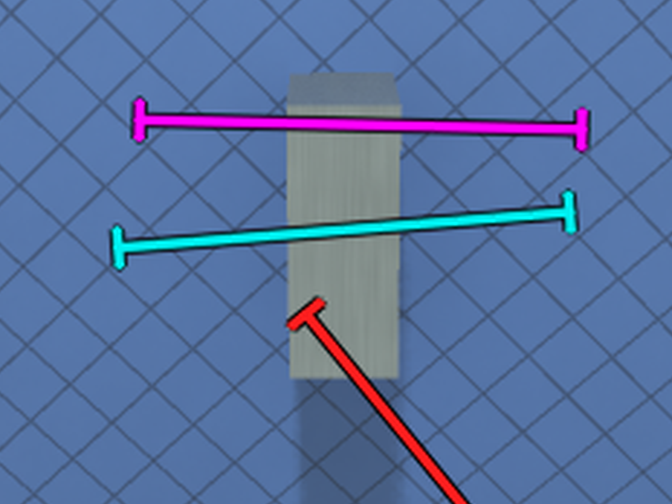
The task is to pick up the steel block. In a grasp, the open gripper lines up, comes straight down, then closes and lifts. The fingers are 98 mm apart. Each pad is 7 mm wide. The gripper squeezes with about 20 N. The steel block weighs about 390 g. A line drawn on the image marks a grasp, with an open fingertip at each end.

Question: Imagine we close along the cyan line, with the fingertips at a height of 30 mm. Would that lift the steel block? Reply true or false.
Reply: true
